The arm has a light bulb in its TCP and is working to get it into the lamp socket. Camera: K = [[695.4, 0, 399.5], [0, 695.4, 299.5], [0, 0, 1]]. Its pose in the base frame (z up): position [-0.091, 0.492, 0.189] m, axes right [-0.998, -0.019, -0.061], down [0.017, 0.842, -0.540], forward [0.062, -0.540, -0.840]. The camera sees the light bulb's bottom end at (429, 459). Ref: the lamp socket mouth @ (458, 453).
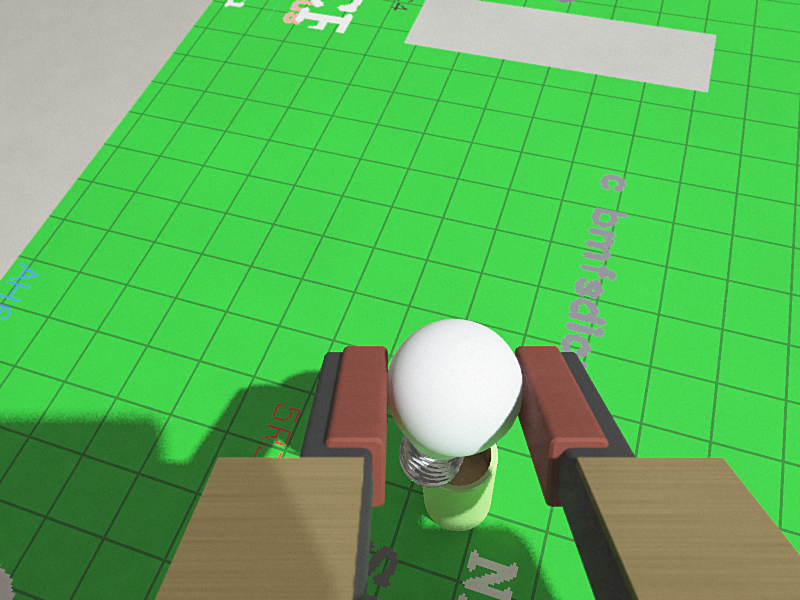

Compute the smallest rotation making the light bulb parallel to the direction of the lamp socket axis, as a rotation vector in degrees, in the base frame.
[-7, 11, 0]
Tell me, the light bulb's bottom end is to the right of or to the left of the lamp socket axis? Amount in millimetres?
6.7 mm left
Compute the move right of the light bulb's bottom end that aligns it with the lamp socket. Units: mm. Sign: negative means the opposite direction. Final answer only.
6.7
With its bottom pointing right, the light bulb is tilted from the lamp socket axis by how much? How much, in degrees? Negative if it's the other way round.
-10.7
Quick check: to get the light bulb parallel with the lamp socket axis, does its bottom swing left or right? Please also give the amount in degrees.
10.7° right
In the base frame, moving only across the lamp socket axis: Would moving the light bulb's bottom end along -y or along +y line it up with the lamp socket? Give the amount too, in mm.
3.7 mm -y
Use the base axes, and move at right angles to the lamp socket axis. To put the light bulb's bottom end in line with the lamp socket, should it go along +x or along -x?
-x
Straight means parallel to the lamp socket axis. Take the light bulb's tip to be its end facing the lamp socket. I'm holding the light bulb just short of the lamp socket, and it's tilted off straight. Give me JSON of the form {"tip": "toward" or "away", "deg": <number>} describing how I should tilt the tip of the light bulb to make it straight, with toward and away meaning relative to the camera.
{"tip": "away", "deg": 7.0}
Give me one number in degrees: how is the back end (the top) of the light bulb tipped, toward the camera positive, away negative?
-7.0°
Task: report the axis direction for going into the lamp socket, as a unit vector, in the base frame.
[0.00, 0.00, -1.00]
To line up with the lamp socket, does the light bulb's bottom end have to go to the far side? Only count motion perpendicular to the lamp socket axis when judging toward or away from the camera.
yes
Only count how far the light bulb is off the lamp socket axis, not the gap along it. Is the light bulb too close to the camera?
Yes.
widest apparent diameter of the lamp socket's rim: 66 px
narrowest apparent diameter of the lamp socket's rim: 62 px
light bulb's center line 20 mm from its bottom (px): (444, 413)
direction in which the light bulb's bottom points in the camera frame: [-0.13, 0.63, 0.76]
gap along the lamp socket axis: 6.1 mm
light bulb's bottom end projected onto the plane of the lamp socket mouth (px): (429, 468)
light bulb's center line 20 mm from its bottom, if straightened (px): (426, 424)
